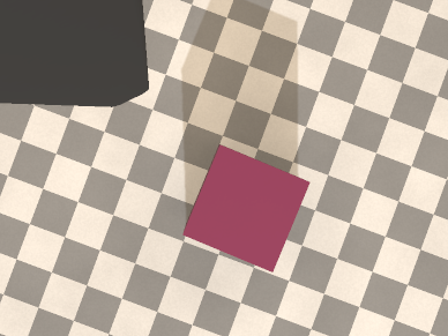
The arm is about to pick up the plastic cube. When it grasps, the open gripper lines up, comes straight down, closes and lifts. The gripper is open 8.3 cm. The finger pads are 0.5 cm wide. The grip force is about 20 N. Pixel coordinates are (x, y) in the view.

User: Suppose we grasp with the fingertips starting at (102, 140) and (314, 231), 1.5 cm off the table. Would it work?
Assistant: Yes
